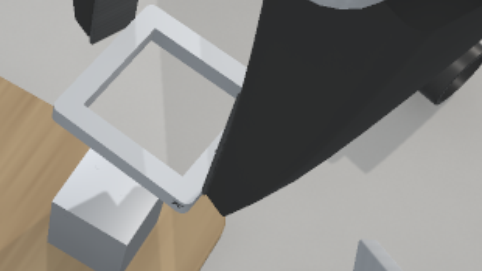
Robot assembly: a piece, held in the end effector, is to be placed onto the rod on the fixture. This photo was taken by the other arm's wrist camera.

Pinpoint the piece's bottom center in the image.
[164, 111]
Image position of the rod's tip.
[111, 190]
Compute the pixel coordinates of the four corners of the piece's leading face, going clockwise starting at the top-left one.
[146, 14], [278, 104], [183, 217], [48, 117]
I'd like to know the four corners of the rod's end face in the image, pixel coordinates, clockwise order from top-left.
[96, 138], [170, 180], [127, 245], [51, 201]
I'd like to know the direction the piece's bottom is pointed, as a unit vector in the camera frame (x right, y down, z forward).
[-0.01, 0.45, 0.89]
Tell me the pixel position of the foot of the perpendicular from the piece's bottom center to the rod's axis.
[125, 128]
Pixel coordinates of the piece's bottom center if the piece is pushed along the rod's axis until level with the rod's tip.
[146, 174]
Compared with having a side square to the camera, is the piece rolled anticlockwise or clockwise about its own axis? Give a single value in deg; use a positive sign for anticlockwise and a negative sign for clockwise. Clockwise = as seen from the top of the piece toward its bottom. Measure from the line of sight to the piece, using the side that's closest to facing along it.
-18
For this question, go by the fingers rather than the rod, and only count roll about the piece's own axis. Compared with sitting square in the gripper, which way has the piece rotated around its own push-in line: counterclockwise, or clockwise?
It has rotated counterclockwise, by 20 degrees.
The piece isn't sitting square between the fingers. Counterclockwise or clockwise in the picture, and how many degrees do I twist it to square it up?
Clockwise, 20°
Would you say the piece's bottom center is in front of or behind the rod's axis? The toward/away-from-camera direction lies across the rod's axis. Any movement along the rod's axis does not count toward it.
behind
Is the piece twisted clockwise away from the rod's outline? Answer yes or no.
Yes
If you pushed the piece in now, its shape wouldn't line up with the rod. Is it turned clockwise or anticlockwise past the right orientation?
It's turned clockwise past it.
